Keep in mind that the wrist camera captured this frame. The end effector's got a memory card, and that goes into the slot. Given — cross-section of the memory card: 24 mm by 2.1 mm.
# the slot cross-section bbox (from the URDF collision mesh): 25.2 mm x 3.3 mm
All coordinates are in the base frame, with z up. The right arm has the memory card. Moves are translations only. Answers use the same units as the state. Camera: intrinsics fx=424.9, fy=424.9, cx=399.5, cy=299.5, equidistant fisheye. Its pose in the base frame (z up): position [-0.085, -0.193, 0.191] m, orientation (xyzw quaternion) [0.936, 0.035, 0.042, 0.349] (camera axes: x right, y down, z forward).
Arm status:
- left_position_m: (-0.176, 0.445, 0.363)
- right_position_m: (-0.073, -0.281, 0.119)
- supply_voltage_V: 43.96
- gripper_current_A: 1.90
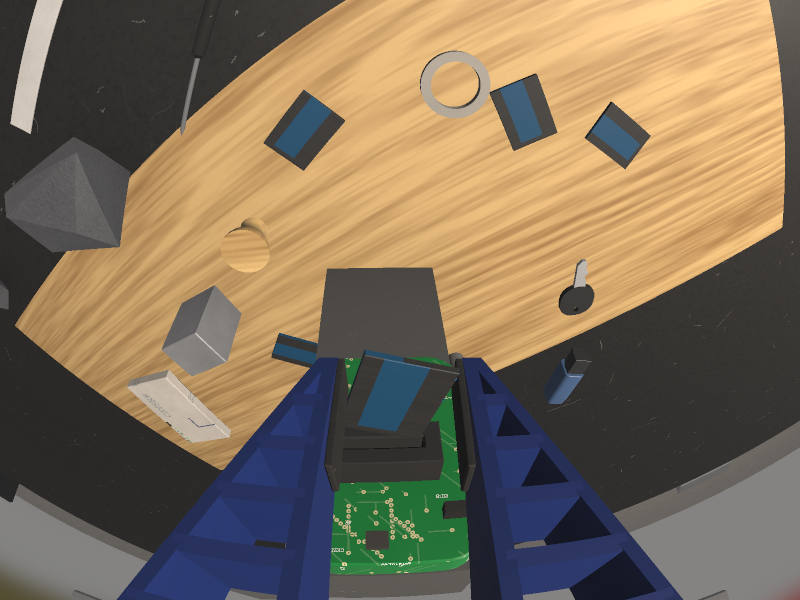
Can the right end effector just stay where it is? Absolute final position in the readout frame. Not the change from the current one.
(-0.073, -0.281, 0.119)

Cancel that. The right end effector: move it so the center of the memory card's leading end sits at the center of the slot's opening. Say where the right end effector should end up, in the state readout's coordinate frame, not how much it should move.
(-0.072, -0.286, 0.120)
